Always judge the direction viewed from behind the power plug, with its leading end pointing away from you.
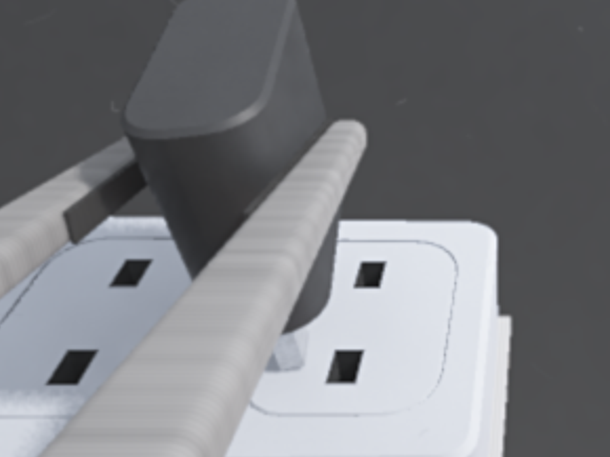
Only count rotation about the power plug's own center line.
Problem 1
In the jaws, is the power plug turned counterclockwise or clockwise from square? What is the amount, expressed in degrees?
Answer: counterclockwise, 11°

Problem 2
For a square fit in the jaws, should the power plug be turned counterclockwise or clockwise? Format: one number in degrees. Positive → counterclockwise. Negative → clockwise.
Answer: -11
